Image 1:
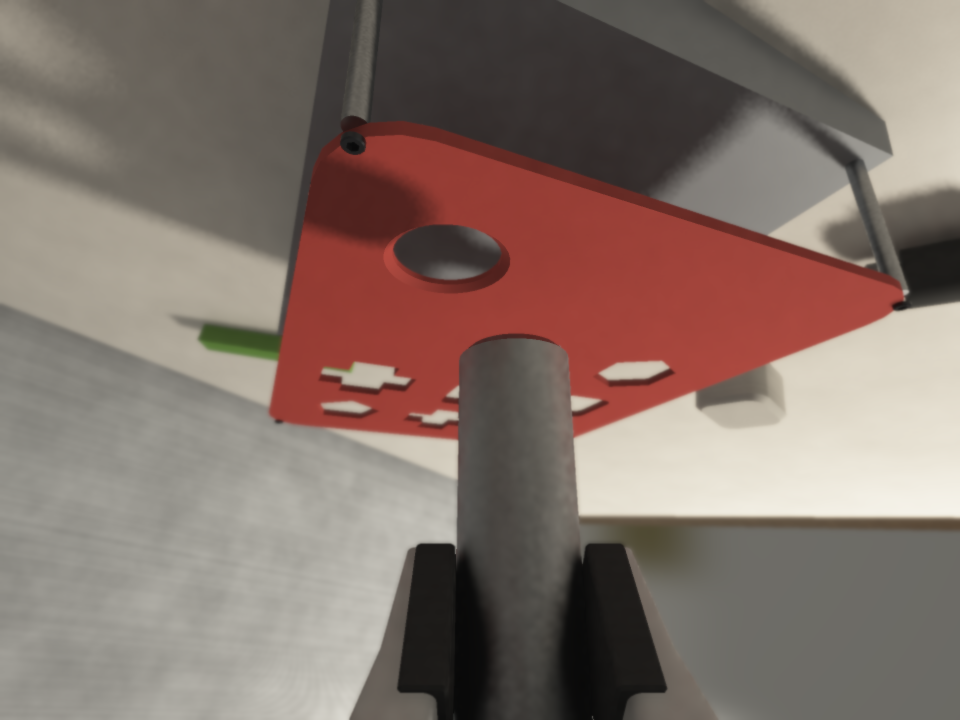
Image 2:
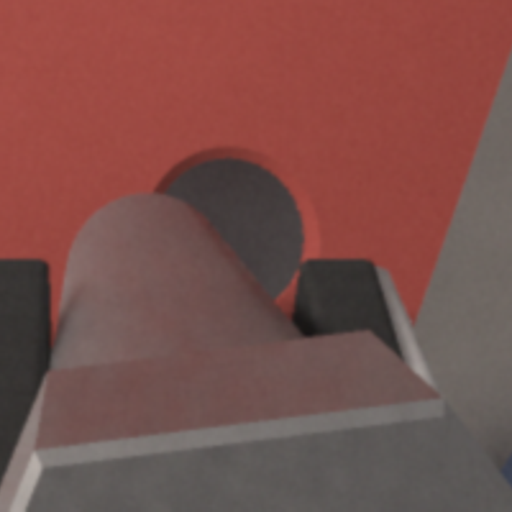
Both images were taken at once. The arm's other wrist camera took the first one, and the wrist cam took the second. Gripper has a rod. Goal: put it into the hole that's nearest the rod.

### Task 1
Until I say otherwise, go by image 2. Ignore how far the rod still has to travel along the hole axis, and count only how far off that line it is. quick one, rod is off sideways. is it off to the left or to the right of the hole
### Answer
to the left
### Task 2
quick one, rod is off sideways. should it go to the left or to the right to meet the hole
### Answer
to the right
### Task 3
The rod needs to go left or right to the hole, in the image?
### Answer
Right
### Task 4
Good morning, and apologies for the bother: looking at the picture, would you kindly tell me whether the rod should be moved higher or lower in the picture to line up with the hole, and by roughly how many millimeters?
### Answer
Higher, by 1.8 mm
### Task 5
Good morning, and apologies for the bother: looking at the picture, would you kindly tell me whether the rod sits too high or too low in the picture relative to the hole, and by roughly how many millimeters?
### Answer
Too low, by 1.8 mm
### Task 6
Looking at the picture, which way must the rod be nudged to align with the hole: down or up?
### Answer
Up
